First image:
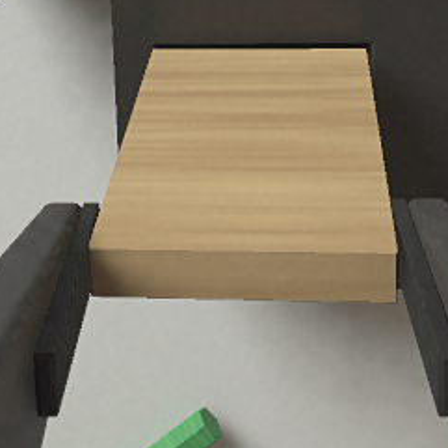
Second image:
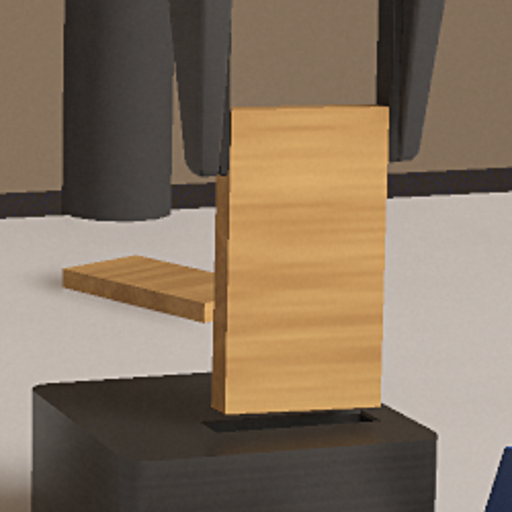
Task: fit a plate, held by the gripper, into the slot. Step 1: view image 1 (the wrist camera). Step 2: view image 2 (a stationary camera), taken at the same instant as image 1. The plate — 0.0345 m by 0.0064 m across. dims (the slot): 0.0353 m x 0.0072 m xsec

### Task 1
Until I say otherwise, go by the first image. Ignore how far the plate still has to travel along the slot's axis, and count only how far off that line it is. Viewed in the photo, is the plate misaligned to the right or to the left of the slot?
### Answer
Left

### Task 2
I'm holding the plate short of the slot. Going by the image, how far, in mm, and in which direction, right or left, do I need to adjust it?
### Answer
0.7 mm, right

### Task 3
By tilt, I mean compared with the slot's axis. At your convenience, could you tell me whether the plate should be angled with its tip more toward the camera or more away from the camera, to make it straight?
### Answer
Away

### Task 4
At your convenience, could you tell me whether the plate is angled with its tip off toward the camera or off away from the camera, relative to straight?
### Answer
Toward

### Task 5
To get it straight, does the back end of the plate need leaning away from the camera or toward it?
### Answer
Toward the camera

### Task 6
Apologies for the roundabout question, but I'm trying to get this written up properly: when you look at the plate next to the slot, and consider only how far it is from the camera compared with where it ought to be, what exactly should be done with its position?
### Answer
Move it farther from the camera

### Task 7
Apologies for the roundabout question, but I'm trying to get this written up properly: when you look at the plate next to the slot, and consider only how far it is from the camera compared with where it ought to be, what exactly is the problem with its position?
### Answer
It's too close to the camera

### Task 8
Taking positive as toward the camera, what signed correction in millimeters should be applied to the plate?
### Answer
-1.1 mm
